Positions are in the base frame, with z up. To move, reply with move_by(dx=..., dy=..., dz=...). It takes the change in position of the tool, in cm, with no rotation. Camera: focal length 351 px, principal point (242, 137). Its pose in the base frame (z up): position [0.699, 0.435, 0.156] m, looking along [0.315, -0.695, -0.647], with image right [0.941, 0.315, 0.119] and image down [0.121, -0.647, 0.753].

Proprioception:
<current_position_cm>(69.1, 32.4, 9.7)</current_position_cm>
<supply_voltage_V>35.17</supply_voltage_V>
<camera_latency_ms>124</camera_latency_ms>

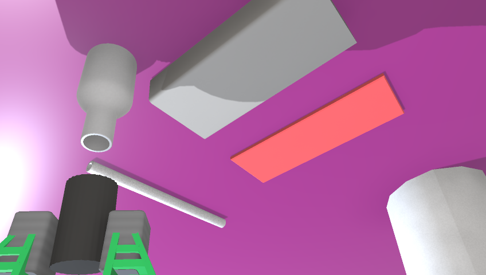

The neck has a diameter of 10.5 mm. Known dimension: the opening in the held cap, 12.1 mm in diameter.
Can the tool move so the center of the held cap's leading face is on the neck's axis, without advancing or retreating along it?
move_by(dx=-0.1, dy=0.8, dz=0.0)

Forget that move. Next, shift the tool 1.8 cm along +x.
move_by(dx=1.8, dy=0.0, dz=0.0)
